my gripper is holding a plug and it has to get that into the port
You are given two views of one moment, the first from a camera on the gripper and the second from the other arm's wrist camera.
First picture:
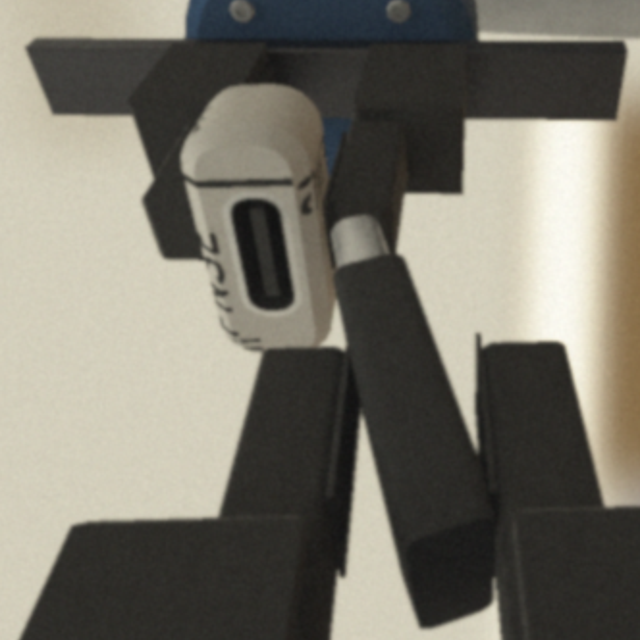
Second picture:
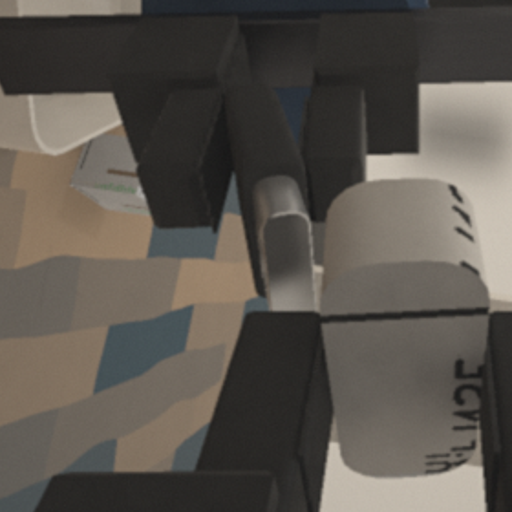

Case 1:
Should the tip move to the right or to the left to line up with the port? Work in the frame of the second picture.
right
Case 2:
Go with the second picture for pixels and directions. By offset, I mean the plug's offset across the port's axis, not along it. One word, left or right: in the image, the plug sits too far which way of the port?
left
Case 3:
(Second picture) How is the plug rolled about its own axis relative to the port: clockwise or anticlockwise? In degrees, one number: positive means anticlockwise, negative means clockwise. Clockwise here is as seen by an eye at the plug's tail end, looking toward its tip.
3
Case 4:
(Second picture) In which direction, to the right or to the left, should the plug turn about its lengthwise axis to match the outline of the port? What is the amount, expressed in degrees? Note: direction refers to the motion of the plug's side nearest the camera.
left, 3°
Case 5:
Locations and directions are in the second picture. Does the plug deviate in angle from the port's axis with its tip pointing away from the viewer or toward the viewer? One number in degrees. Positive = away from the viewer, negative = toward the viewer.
-10
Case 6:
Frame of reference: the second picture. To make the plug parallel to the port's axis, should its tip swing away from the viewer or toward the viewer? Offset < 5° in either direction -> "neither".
away
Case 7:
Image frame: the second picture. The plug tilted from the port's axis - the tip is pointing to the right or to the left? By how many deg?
right, 14°
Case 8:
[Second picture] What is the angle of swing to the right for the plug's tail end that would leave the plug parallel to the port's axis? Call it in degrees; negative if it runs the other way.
14
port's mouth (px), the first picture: (264, 257)
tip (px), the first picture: (361, 267)
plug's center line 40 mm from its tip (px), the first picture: (437, 524)
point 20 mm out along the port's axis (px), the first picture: (233, 350)
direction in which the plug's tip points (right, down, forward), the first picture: [-0.29, -0.62, 0.73]
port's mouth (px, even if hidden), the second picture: (397, 287)
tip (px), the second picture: (290, 273)
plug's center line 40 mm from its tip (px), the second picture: (257, 150)
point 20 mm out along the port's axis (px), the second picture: (393, 196)
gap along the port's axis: 3.4 mm
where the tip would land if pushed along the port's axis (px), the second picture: (288, 291)
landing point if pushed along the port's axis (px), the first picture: (363, 253)
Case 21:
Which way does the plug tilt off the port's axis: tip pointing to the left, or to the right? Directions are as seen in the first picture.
left
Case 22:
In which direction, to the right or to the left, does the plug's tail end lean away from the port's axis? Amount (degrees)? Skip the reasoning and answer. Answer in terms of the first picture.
right, 17°
